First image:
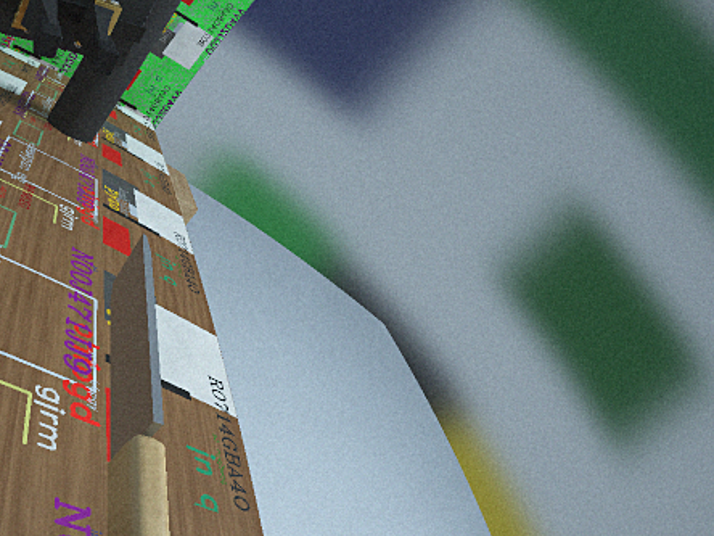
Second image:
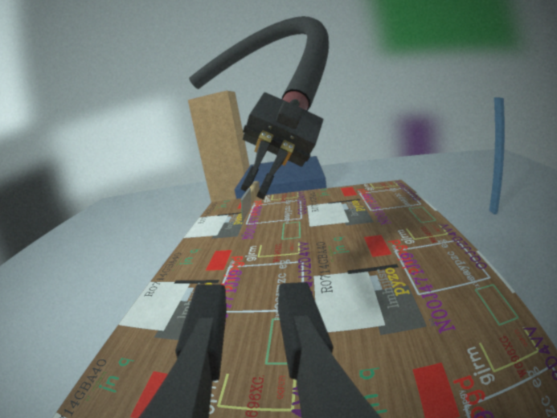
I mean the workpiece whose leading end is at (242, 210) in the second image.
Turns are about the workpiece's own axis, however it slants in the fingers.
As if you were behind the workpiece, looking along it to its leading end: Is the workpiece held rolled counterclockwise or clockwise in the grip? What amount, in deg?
Clockwise, 26°

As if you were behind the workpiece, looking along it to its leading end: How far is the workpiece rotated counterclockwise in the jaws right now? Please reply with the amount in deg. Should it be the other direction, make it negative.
-26
